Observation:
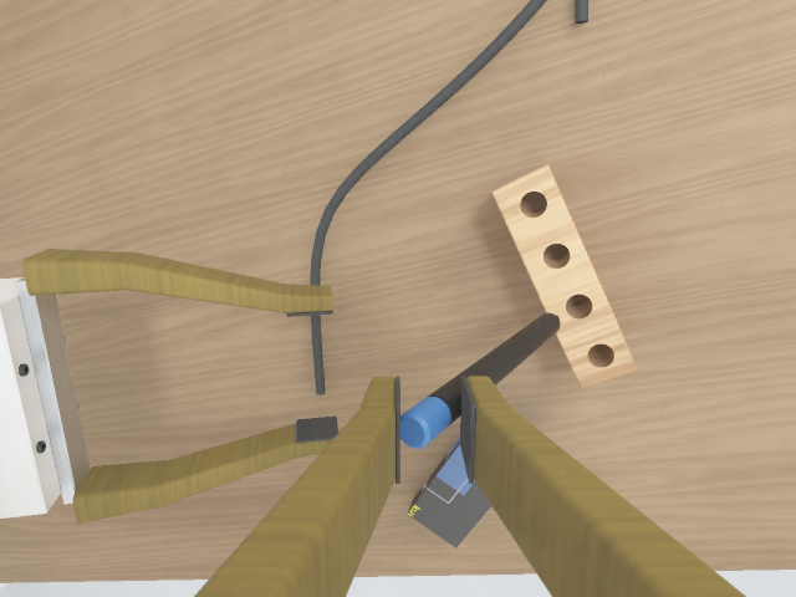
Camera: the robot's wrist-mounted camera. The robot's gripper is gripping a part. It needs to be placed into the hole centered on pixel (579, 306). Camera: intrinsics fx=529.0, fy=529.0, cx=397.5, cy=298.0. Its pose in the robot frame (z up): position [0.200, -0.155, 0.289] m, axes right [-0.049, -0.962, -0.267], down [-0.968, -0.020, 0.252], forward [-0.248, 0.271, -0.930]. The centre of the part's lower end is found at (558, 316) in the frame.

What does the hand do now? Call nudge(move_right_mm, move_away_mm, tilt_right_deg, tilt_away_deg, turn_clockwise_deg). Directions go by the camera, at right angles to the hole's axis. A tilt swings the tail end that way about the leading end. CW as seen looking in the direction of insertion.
nudge(9.3, -3.5, 15, 6, 0)
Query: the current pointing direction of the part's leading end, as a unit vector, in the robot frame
[-0.06, -0.27, -0.96]
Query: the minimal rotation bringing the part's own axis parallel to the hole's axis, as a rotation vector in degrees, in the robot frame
[16, -3, 0]
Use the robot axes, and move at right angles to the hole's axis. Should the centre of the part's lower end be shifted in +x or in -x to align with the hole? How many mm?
+x, 5 mm
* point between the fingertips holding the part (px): (430, 410)
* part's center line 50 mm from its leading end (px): (522, 344)
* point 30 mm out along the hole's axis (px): (582, 326)
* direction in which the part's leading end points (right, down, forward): [0.52, -0.18, 0.83]
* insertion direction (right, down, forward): [0.27, -0.25, 0.93]
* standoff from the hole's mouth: 0 mm
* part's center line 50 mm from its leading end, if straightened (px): (560, 355)
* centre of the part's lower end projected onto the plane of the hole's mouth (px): (558, 316)
